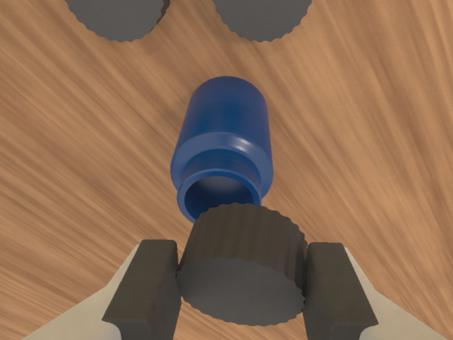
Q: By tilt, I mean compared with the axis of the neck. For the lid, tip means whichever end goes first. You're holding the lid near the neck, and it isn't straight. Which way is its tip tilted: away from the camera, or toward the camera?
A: toward
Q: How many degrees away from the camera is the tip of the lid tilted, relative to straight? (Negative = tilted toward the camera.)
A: -4.6°
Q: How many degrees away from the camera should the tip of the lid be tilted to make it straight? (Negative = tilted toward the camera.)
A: 4.6°
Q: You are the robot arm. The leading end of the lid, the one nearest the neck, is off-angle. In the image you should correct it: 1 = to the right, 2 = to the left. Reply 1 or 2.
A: 2
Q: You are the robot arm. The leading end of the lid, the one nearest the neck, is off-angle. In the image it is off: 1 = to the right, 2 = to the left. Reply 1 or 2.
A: 1
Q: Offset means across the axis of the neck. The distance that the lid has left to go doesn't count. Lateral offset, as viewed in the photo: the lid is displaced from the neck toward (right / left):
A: Right
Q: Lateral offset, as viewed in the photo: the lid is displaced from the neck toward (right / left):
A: Right
